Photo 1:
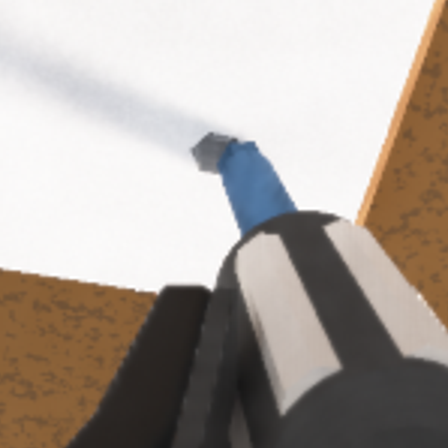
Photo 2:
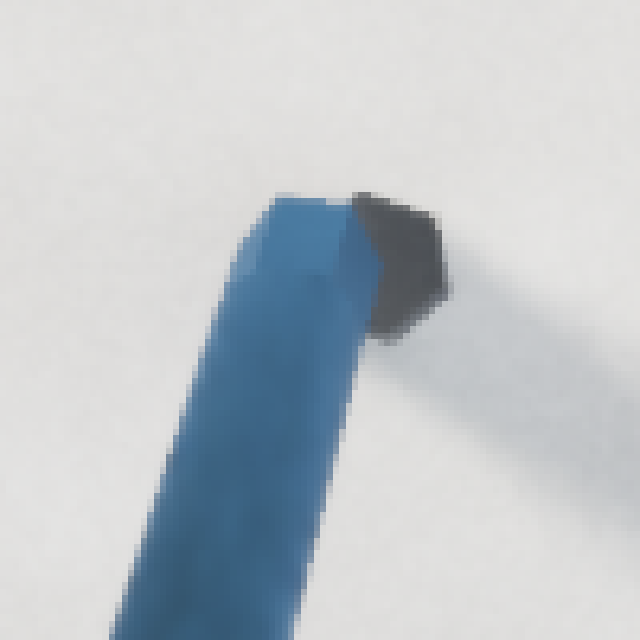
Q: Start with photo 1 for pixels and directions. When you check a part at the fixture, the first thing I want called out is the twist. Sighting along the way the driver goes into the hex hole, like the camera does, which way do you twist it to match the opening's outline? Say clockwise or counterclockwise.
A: clockwise

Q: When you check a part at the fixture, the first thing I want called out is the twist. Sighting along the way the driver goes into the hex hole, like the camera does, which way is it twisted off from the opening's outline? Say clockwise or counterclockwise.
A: counterclockwise

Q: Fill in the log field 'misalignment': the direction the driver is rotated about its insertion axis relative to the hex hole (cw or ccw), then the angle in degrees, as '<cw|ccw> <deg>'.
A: ccw 13

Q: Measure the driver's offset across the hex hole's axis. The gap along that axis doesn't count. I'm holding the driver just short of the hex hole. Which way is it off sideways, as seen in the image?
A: Right.

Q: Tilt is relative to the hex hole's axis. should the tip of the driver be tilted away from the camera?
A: no

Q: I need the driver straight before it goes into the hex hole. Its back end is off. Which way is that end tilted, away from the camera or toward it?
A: Toward the camera.

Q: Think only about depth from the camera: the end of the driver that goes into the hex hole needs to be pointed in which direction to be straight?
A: Toward the camera

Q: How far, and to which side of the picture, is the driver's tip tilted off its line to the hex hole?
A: 5° to the left
